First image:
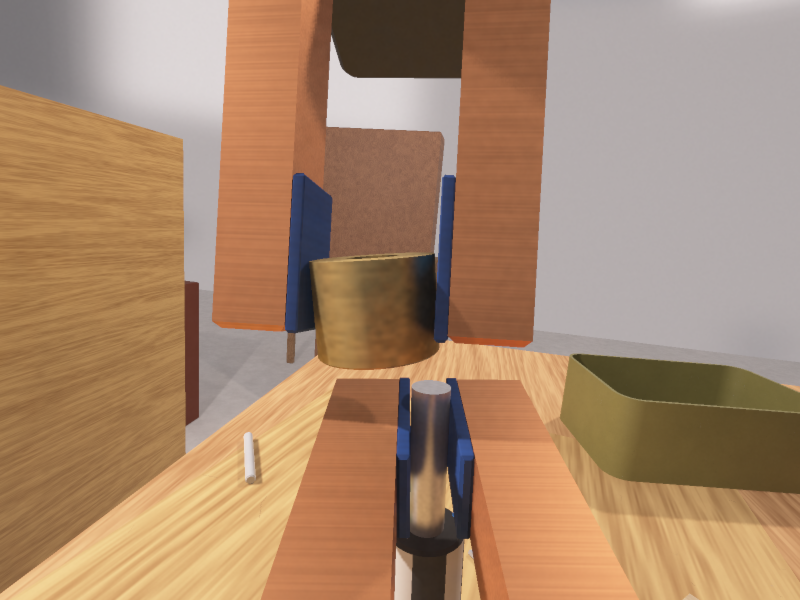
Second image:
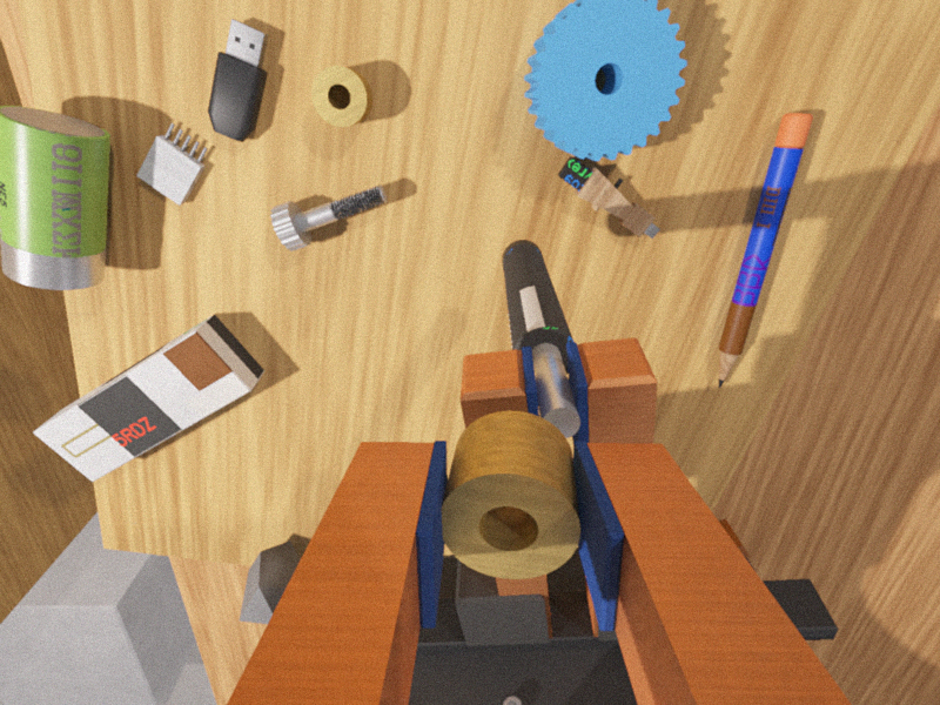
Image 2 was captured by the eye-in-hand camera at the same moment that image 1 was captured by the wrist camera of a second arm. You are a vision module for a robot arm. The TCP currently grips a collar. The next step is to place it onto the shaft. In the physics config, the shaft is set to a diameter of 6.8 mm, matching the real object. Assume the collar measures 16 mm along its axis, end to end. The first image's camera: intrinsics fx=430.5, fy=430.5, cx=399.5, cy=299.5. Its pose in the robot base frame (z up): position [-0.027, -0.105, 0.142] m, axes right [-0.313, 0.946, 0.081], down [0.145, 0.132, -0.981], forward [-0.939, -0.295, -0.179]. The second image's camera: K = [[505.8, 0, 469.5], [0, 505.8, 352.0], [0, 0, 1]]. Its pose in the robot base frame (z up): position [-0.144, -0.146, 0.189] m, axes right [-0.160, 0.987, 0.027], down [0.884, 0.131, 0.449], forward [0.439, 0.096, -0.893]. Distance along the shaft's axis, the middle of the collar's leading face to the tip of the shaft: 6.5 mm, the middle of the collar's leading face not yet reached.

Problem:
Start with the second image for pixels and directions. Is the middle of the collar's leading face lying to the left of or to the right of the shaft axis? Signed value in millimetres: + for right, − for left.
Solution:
-9
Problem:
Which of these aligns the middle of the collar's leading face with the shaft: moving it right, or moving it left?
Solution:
right
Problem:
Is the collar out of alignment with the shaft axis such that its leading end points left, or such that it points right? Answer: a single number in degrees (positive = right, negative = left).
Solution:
5
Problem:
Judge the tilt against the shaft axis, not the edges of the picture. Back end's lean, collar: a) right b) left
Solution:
b
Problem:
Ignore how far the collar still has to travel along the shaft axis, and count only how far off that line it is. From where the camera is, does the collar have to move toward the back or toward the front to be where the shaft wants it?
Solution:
front
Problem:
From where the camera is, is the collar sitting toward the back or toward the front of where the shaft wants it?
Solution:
back
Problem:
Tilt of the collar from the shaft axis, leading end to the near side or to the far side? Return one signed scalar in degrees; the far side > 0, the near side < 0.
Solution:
1
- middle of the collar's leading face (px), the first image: [379, 351]
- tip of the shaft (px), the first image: [431, 386]
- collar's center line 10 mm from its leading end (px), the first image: [374, 292]
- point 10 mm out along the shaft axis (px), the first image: [433, 330]
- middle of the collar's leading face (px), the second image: [513, 460]
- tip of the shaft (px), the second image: [560, 423]
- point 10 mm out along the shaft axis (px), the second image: [569, 459]
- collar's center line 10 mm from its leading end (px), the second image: [510, 501]
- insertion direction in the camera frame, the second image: [0.03, -0.44, 0.90]
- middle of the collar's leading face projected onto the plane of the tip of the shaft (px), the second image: [511, 437]
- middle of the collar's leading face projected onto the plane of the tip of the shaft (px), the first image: [378, 389]
